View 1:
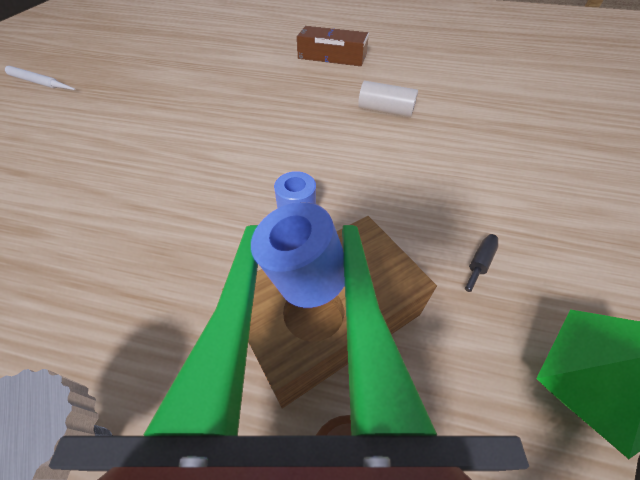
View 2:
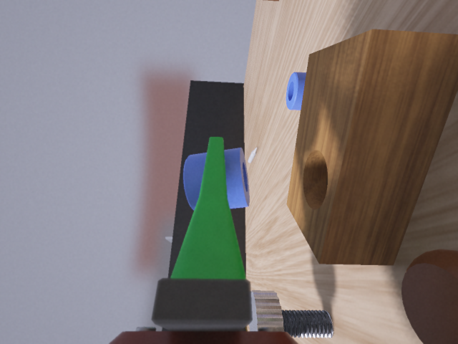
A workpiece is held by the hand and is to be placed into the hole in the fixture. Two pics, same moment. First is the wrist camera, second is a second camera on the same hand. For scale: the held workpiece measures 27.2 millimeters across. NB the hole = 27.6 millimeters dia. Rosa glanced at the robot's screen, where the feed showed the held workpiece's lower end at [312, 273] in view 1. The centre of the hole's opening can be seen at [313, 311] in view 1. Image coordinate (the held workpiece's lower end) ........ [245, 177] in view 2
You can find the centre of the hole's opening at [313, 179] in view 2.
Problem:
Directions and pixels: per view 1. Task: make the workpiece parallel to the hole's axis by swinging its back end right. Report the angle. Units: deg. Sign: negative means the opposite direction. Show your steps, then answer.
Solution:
Leading end at [312, 273]
20 mm back along its center line: [295, 242]
If it were straight, that would be at [311, 240]
The difference has a component of 16.4 px left
At about 3.11 px/mm, that's 16.4 / 3.11 = 5.3 mm
Its back end leans asin(5.3 / 20) = 15° that way, so its leading end points right
Final answer: 15
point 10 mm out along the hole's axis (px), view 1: [313, 301]
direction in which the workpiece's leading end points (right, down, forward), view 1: [0.26, 0.59, 0.76]
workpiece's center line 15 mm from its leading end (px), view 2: [213, 180]
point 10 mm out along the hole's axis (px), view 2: [292, 178]
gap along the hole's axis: 32.2 mm
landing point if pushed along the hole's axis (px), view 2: [314, 179]
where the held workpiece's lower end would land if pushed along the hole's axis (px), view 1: [314, 311]
